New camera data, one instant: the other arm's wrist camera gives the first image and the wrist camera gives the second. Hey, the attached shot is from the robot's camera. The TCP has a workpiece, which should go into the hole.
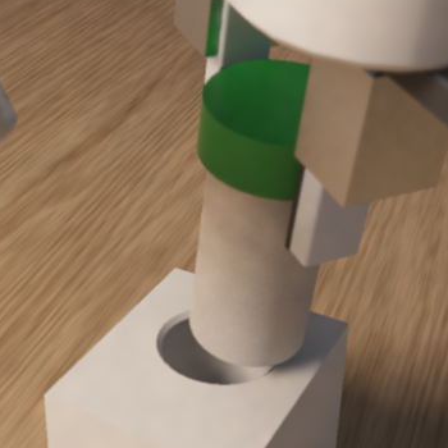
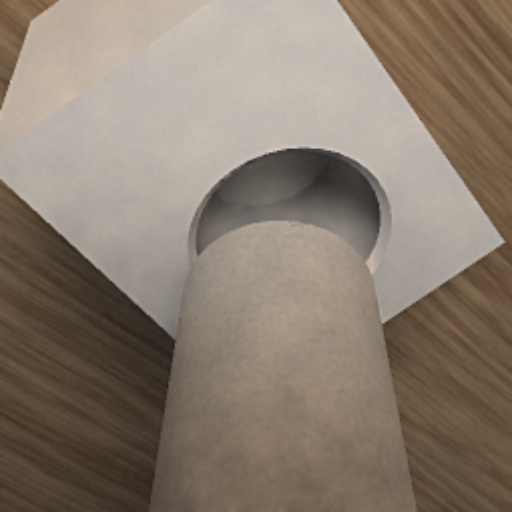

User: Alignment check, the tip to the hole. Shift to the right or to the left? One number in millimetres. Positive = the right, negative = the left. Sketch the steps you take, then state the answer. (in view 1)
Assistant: Tip at [246, 326], hole at [219, 343]
Gap along the axis ≈ 5.3 mm
Pushed straight in, it lands at [245, 344]
Its miss has a component of 26.4 px to the right
Scale that way ≈ 4.11 px/mm
Offset = 26.4 / 4.11 = 6.4 mm
=> -6.4
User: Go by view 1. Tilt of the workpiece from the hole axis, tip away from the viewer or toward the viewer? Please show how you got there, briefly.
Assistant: Tip at [246, 326]
50 mm back along its center line: [274, 160]
If it were straight, that would be at [255, 141]
The difference has a component of 15.2 px toward the viewer
At about 2.02 px/mm, that's 15.2 / 2.02 = 7.5 mm
Its back end leans asin(7.5 / 50) = 9° that way, so its tip points away from the viewer
=> Away
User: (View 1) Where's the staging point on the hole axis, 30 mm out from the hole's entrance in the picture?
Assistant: [222, 239]
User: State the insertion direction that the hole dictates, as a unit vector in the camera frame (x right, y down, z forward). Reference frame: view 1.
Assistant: [0.04, 0.89, 0.45]
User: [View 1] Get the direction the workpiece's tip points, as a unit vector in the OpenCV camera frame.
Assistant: [-0.01, 0.80, 0.59]
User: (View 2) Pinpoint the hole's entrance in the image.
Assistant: [291, 238]
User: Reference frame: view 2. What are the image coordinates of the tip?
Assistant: [279, 296]
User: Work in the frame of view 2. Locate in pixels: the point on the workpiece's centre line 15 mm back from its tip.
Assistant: [280, 378]
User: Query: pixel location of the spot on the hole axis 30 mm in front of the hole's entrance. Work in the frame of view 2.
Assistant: [344, 404]
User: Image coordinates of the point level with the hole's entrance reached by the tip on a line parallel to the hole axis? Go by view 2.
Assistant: [272, 271]
